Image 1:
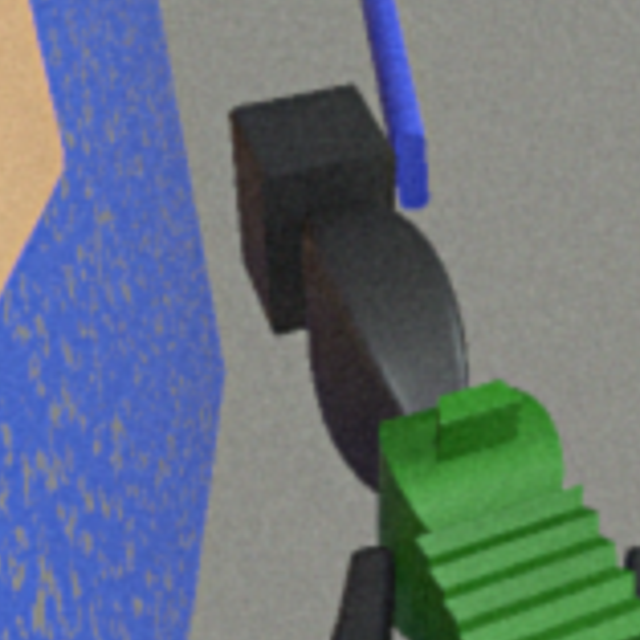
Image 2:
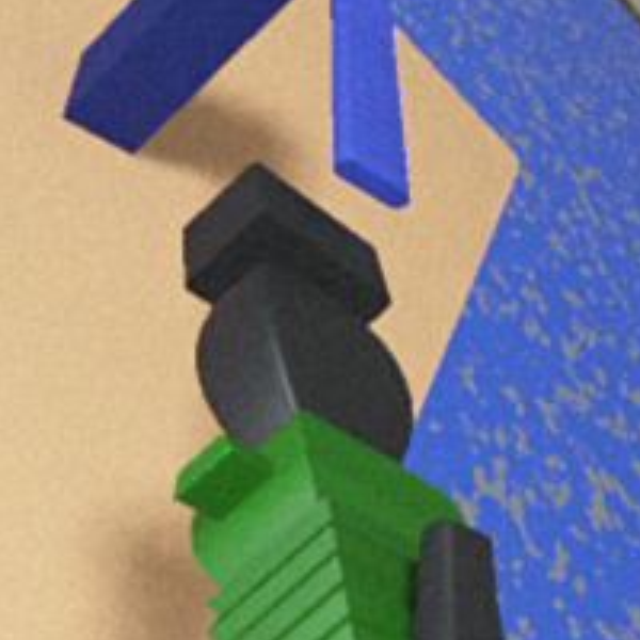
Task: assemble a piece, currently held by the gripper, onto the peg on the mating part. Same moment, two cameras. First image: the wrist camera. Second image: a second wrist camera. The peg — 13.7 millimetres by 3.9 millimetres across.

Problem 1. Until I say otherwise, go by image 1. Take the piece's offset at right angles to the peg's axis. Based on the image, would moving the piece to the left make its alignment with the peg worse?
Yes
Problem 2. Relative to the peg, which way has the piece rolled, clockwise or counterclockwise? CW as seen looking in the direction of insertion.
Clockwise
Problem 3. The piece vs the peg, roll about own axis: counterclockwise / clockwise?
Clockwise
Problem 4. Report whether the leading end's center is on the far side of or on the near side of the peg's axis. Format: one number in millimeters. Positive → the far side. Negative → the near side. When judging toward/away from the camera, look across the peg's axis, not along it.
-5.4
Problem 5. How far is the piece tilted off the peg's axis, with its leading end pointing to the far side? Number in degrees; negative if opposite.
0
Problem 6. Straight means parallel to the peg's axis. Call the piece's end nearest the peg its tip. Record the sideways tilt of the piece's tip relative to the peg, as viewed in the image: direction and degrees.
Left, 13°
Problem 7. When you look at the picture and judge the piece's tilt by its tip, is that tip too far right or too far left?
The tip is too far left.
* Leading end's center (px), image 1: (297, 176)
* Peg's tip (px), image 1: (412, 172)
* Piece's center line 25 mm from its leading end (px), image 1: (368, 322)
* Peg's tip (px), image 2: (372, 185)
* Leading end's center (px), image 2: (282, 239)
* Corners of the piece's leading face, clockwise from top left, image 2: (178, 230), (255, 158), (378, 248), (307, 313)
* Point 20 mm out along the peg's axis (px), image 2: (378, 290)
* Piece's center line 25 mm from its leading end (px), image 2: (304, 356)
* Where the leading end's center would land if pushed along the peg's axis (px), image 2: (283, 224)
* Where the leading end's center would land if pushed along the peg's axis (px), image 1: (295, 158)
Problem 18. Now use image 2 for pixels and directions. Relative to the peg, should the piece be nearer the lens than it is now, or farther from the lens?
Nearer
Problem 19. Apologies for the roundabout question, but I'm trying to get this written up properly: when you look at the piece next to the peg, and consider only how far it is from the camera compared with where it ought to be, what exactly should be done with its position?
Move it closer to the camera
